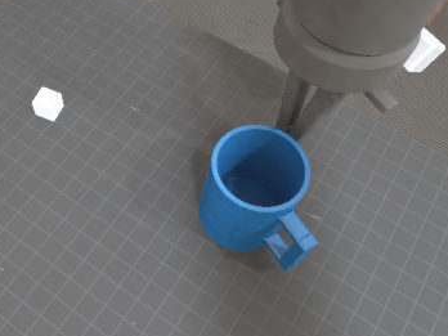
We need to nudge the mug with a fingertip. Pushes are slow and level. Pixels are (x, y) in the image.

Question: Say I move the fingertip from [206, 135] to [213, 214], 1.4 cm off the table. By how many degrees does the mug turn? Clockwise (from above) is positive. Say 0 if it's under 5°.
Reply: -45
